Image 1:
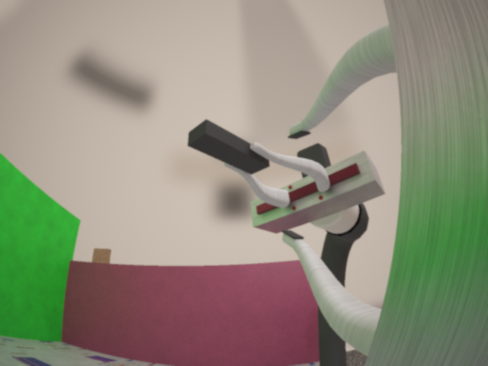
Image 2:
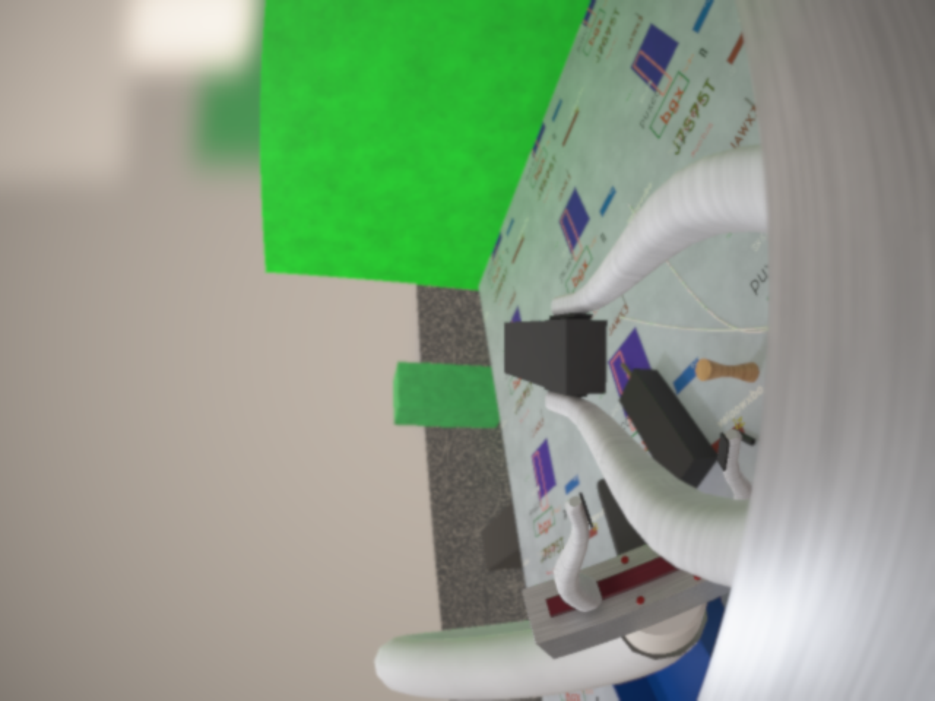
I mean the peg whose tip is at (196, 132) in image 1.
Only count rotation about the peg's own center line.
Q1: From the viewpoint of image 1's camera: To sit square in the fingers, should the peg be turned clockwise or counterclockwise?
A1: Counterclockwise
